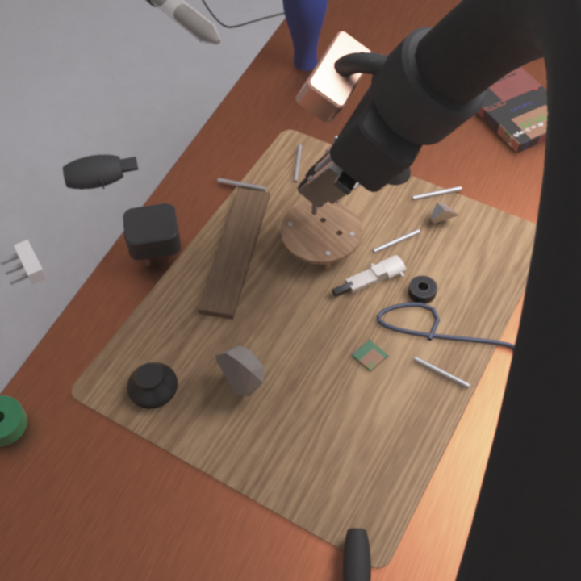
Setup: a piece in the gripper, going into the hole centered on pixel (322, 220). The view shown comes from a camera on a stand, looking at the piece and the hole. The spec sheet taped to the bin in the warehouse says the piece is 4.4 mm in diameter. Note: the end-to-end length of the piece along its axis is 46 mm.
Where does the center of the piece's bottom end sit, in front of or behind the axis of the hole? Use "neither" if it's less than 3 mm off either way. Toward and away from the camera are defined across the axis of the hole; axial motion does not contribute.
neither
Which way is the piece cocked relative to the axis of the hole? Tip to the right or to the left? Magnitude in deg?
left, 2.2°
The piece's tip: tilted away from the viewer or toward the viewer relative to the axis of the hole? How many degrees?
Can't tell exactly from this view: probably between 10.0° toward and 18.0° away. A closer look or another angle would help.
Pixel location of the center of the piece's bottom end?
(314, 212)
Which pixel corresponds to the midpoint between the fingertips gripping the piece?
(315, 188)
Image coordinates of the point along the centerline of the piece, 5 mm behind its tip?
(314, 209)
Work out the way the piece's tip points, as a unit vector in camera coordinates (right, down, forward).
[-0.02, 0.58, 0.82]
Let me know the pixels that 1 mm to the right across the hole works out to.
1.2
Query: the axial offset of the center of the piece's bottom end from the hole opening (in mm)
8.2 mm
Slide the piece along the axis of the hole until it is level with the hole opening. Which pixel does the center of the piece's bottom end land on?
(314, 219)
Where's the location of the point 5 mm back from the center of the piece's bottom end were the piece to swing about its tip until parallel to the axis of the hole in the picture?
(314, 209)
